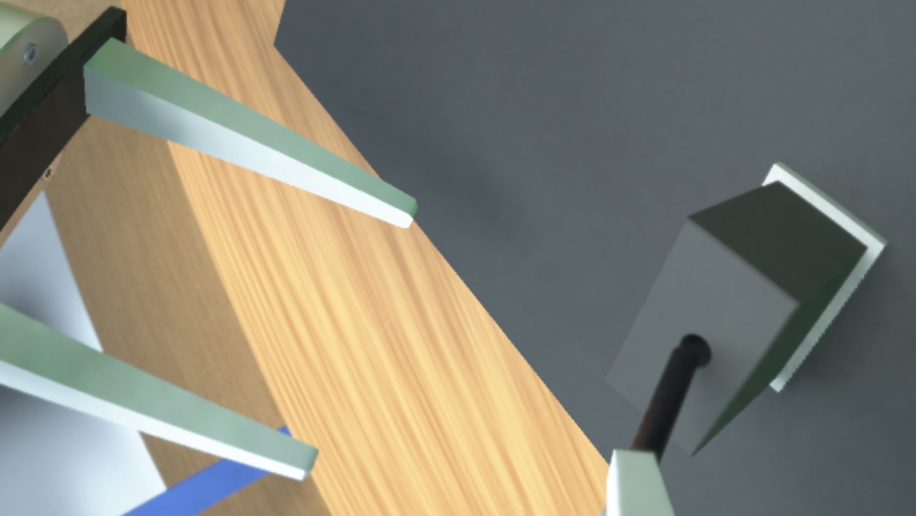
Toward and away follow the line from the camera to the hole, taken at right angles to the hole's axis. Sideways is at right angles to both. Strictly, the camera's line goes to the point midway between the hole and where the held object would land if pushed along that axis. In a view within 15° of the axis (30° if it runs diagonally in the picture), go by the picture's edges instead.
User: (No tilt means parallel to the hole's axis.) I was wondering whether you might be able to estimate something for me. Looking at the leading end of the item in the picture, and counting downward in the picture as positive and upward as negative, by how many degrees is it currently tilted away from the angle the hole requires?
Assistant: -20.7°
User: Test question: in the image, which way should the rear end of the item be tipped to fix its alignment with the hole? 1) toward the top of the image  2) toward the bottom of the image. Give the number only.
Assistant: 1
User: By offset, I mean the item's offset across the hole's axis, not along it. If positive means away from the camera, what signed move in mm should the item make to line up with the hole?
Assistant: +1 mm
